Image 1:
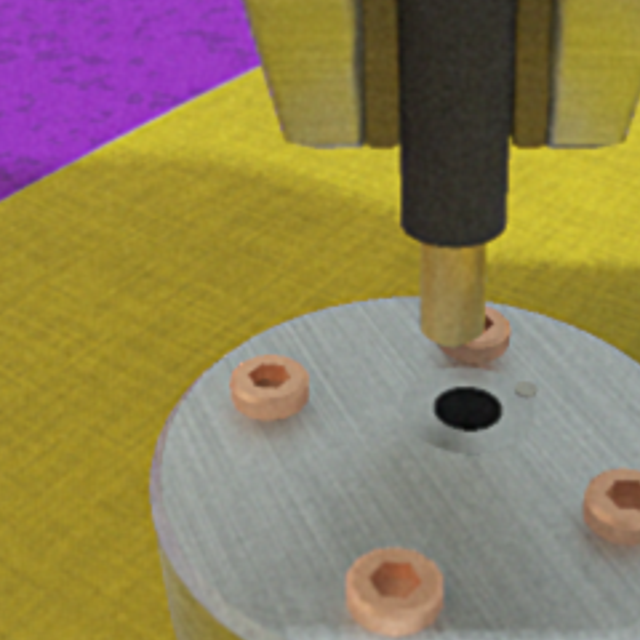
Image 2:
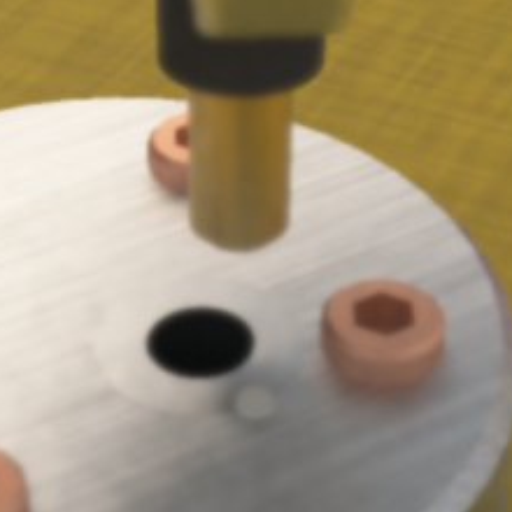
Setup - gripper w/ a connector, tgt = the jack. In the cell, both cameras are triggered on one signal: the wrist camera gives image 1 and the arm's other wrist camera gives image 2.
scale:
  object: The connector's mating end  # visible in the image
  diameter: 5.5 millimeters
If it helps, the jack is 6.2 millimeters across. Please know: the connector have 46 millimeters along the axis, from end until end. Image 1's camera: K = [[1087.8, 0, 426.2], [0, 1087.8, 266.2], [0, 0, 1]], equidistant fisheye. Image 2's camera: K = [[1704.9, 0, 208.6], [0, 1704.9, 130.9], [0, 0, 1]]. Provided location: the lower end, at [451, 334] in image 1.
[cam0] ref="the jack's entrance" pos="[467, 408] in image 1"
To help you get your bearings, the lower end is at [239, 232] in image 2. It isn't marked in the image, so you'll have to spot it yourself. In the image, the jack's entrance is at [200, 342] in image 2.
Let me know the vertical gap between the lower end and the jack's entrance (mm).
6.3

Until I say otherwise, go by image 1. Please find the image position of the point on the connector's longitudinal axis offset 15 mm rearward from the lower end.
[454, 176]

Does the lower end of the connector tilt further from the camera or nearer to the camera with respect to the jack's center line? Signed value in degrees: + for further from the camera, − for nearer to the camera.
-1

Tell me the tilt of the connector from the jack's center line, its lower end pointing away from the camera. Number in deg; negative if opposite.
-1

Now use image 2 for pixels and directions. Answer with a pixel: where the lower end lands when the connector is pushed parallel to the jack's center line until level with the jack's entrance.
[240, 320]

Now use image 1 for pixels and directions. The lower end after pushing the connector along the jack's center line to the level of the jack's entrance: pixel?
[447, 391]

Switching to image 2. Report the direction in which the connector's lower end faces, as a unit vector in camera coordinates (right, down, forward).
[0.00, 0.85, 0.52]

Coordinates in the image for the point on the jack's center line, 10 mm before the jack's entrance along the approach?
[196, 198]

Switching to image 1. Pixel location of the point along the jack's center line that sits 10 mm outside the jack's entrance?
[476, 315]

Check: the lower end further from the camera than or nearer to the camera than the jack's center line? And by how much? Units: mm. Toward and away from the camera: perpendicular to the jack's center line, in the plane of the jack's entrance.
2.2 mm further

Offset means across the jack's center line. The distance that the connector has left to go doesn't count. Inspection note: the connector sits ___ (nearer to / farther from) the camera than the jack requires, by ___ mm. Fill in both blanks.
Farther from, 2.2 mm

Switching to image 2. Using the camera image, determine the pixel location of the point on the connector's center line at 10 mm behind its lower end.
[240, 72]

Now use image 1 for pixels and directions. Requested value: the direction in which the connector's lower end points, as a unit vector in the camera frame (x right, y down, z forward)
[0.00, 0.85, 0.52]
